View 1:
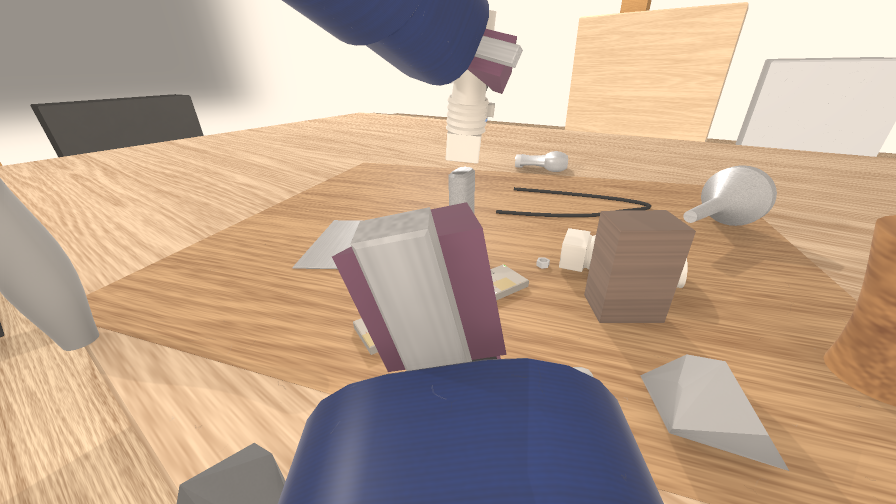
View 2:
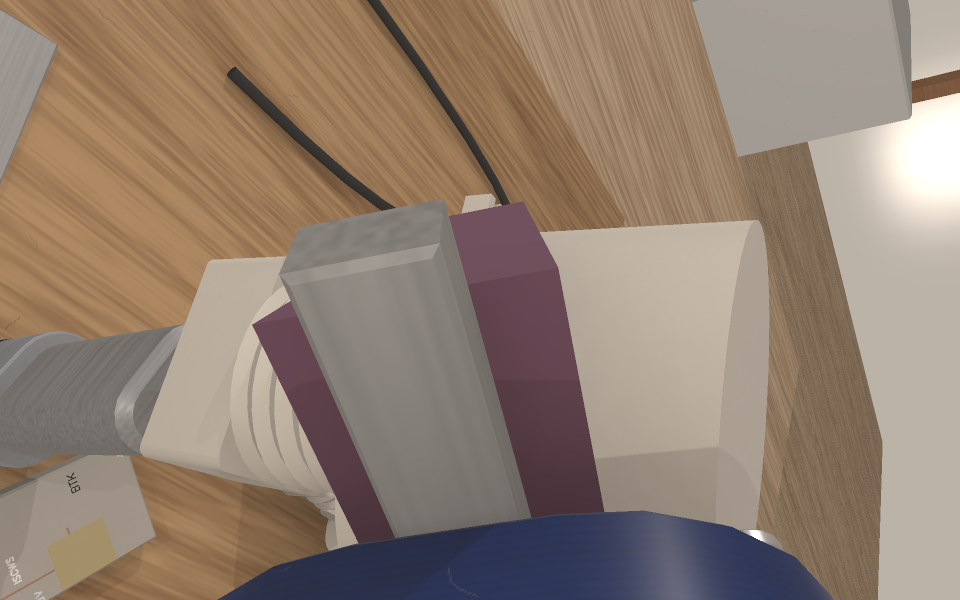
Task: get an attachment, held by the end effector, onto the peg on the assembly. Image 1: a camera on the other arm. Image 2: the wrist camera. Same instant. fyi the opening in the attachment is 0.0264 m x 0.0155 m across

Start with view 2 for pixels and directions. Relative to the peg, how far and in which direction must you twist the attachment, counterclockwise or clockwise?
Twist it 21° clockwise.

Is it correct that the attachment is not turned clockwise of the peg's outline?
Yes

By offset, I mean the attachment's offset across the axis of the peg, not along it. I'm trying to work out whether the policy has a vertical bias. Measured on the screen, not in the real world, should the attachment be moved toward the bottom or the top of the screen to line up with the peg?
Bottom

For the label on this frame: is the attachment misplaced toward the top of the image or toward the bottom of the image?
Top

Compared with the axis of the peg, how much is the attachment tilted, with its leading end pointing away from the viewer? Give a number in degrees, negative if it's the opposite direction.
-4

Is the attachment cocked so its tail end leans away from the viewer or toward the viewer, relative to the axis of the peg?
Away

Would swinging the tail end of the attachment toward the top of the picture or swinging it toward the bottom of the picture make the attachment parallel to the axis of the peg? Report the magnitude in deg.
Up, 6°

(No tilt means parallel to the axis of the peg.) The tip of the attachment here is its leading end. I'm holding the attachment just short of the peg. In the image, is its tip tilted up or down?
Up

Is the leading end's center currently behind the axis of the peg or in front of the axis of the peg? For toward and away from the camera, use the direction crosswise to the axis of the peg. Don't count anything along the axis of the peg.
Behind

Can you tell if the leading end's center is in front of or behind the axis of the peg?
Behind

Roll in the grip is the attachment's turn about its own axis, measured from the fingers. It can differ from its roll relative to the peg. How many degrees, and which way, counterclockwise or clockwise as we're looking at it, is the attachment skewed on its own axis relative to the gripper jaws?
31 degrees counterclockwise

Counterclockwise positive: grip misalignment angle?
+31°
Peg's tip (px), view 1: (461, 170)
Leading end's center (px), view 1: (463, 154)
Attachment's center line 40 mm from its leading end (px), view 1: (469, 93)
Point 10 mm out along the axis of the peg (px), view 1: (461, 156)
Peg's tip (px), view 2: (181, 387)
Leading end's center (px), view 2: (227, 372)
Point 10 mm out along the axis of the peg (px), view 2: (215, 384)
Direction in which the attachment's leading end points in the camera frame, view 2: [-0.85, 0.01, 0.52]
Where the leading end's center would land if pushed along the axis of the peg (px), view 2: (189, 375)
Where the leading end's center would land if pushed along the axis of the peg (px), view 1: (463, 169)
